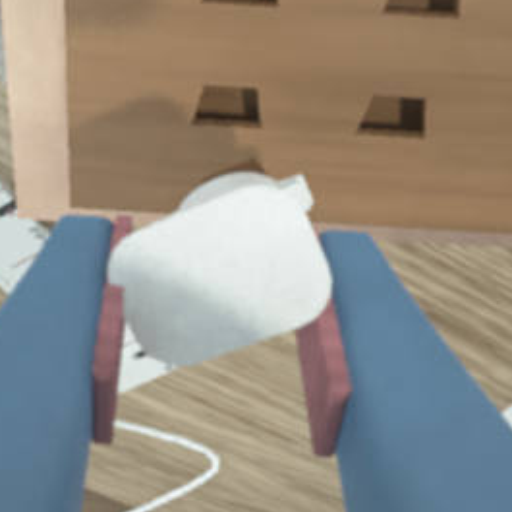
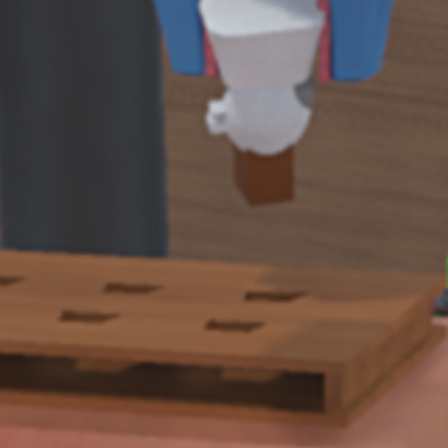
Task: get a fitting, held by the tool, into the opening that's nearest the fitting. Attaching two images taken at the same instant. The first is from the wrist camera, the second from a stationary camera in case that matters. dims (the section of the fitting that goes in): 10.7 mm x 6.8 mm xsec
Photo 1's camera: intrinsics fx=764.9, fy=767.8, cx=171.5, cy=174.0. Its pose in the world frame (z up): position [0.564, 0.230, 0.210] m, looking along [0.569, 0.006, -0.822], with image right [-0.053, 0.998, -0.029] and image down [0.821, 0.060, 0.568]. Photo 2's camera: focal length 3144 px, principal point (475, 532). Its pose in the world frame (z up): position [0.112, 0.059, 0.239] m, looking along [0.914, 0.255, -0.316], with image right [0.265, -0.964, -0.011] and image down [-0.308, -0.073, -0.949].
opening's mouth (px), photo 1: (228, 107)
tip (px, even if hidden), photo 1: (239, 188)
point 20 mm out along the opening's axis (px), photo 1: (233, 179)
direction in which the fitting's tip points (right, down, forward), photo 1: [0.14, -0.21, 0.97]
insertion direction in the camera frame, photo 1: [0.03, -0.57, 0.82]
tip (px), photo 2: (268, 193)
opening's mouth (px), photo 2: (272, 296)
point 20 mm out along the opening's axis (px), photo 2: (268, 185)
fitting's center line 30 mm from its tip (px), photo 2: (263, 49)
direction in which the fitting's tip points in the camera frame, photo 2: [-0.02, 0.75, 0.66]
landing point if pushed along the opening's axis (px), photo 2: (271, 291)
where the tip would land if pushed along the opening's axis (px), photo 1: (234, 124)

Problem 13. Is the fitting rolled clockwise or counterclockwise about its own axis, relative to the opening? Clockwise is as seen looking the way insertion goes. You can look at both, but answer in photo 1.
counterclockwise

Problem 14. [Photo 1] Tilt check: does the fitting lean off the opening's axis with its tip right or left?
right

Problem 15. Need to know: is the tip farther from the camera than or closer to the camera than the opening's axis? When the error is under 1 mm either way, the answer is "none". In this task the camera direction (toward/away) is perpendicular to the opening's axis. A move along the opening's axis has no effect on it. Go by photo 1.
farther

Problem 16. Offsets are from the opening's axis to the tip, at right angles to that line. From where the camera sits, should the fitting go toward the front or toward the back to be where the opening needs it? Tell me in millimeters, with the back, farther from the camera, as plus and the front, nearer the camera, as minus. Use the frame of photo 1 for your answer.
-3 mm

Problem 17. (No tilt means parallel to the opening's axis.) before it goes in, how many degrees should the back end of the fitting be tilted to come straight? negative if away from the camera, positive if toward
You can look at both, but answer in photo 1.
-23°

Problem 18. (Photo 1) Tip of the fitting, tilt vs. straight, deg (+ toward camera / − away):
-23°

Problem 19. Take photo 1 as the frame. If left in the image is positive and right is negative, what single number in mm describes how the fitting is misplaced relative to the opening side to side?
-1 mm

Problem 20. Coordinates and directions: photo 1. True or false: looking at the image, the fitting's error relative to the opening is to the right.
True
